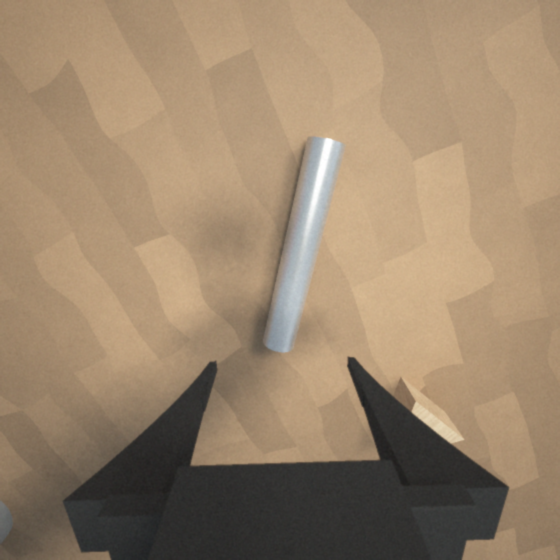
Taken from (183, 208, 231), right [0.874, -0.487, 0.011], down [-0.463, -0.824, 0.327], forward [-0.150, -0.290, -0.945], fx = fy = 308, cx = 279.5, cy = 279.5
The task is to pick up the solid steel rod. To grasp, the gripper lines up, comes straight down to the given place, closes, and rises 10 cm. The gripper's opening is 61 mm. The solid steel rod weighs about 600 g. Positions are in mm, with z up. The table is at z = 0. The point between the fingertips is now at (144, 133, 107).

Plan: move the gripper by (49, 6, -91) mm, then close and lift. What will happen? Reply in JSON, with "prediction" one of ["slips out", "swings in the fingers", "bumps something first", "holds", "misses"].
{"prediction": "bumps something first"}
